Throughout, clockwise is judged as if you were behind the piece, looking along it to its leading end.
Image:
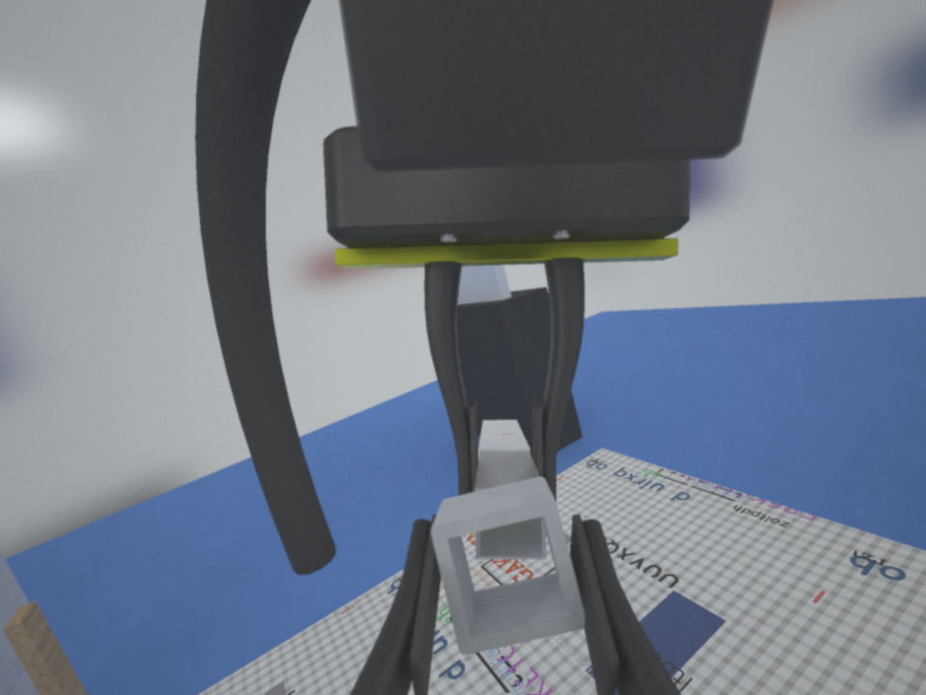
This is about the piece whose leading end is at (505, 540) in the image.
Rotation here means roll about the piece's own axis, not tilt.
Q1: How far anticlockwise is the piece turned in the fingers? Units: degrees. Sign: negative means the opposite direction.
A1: 13
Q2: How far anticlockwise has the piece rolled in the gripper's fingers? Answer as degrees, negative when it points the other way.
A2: 13
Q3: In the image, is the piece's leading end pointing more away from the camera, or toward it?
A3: Away
